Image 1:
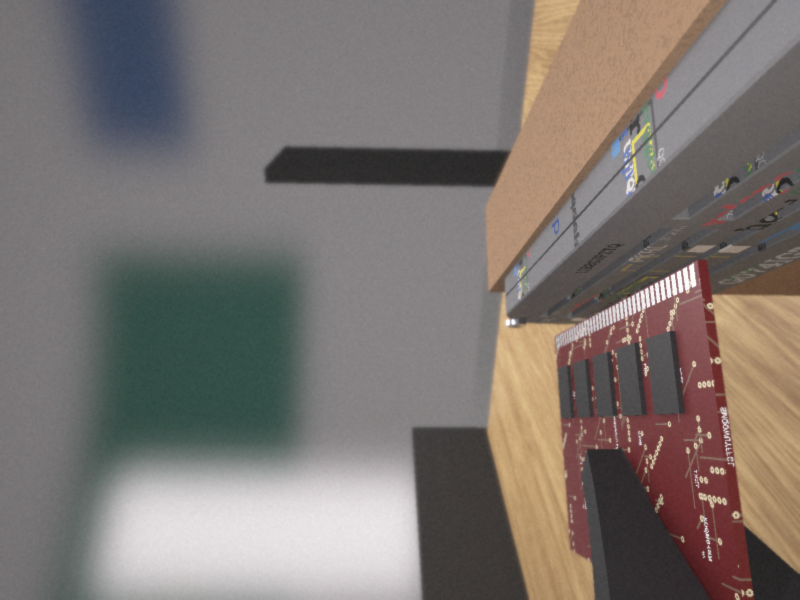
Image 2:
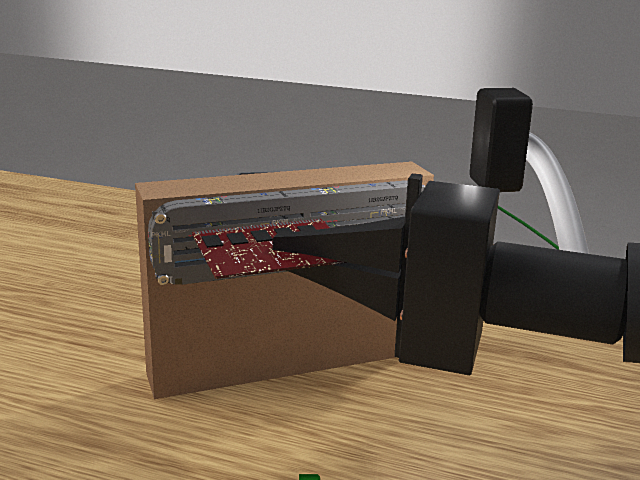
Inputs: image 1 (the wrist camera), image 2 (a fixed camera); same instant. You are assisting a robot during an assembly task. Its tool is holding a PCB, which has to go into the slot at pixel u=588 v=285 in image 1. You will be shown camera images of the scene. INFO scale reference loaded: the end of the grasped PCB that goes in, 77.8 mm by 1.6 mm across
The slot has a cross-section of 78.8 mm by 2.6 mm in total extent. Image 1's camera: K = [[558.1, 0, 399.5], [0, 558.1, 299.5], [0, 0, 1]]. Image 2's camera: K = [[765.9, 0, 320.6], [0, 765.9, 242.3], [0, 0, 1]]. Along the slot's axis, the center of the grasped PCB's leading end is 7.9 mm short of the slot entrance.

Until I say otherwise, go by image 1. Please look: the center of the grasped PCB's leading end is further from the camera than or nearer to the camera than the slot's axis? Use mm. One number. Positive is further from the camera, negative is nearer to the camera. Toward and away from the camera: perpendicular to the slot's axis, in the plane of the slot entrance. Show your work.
Image 1: leading end at (607, 309), slot at (588, 285)
Image 2: leading end at (258, 226), slot at (240, 221)
Let g be the gap along the axis, d the offset away from image 1's camera, and s the offset to the right in image 1
s ≈ 4.0 mm
In image 1 it looks 5.8 mm out along the axis: 0.97 g + 0.24 d = 5.8
In image 2 it looks 6.9 mm across the axis (right is positive): -0.98 d - 0.21 s = 6.9
Solving: g = 7.9 mm, d = -7.9 mm
=> -7.9

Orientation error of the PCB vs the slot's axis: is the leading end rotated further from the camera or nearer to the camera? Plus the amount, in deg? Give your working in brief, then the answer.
If it were straight, the PCB would be seen about 78° from end-on
It's seen about 79° from end-on
Its tail end leans 79 - 78 = 1° further from the camera, so its leading end points nearer to the camera
=> Nearer, 1°

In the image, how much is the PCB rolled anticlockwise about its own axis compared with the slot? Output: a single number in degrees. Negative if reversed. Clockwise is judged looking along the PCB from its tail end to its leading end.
0

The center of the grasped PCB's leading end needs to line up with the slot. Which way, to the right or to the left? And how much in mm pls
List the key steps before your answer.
Leading end at (607, 309), slot at (588, 285)
Gap along the axis ≈ 7.9 mm
Pushed straight in, it lands at (605, 275)
Its miss has a component of 17.5 px to the right
Scale that way ≈ 4.44 px/mm
Offset = 17.5 / 4.44 = 3.9 mm
=> Left, 3.9 mm
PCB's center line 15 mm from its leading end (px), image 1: (614, 375)
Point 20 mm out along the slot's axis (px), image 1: (594, 366)
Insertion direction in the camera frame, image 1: [0.00, -0.97, 0.23]
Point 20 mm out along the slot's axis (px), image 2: (249, 234)
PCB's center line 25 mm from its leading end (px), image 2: (270, 242)
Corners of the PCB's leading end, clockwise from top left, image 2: (194, 231), (318, 218), (318, 221), (194, 234)
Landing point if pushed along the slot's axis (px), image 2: (254, 221)
